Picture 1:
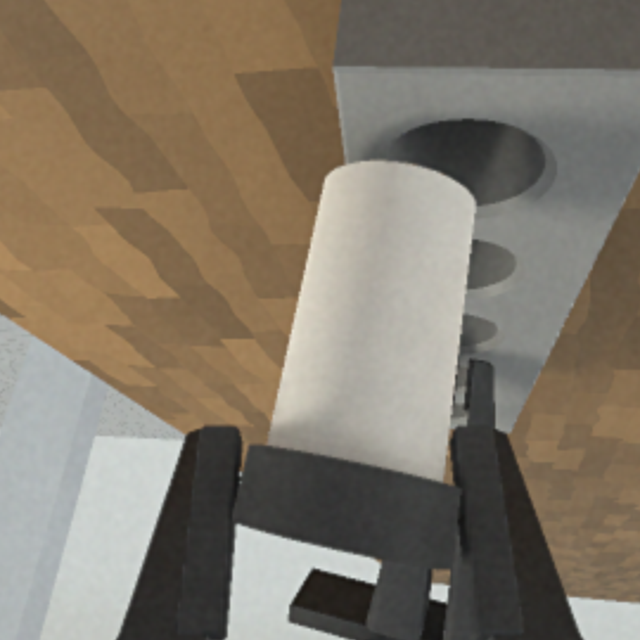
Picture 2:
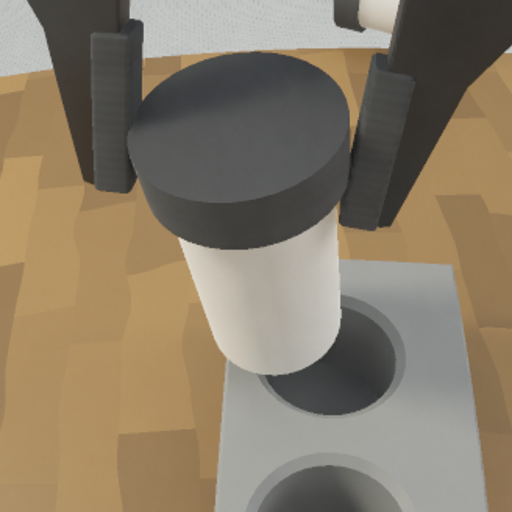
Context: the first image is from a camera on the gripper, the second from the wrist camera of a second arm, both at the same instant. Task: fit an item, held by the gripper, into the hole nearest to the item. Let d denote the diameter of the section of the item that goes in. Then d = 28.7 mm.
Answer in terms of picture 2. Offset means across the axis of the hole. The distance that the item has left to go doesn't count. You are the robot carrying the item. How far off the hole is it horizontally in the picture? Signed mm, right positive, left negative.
-12.4 mm
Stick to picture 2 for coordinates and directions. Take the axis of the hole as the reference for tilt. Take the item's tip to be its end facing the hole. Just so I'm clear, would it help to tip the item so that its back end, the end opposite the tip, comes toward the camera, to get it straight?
No
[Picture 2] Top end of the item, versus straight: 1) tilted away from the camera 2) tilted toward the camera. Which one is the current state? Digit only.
2
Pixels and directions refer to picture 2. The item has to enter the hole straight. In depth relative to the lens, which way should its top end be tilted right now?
Away from the lens
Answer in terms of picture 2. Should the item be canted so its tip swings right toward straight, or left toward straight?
Left
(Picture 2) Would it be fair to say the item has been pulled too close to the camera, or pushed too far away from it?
pushed
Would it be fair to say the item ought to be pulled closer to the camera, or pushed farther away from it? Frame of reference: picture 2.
pulled
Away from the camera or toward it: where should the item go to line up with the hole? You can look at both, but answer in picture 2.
Toward it
